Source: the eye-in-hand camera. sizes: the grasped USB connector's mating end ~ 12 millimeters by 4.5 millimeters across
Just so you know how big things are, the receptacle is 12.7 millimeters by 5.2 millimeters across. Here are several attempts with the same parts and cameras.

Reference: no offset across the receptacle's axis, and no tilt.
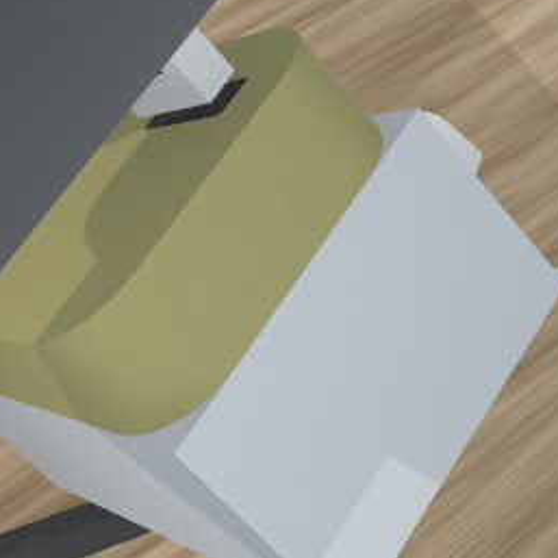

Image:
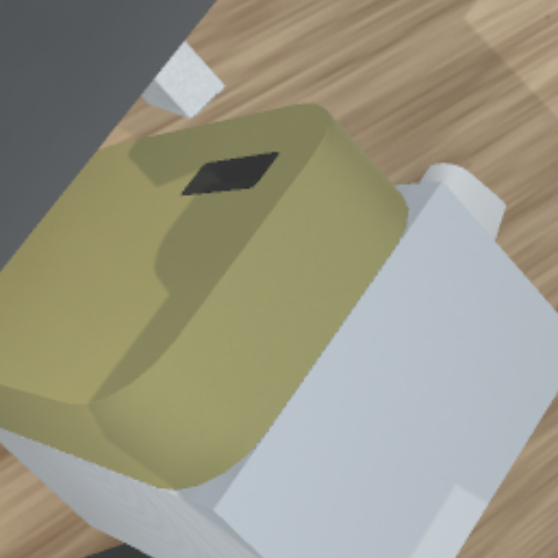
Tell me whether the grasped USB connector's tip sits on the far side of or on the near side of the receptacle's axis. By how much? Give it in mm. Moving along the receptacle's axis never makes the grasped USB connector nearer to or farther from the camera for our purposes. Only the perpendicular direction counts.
4 mm to the near side

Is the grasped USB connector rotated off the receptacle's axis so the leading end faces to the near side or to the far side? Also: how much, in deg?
2 degrees to the far side

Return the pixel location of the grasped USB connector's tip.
[185, 96]

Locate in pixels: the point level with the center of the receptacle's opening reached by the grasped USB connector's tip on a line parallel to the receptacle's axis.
[254, 171]
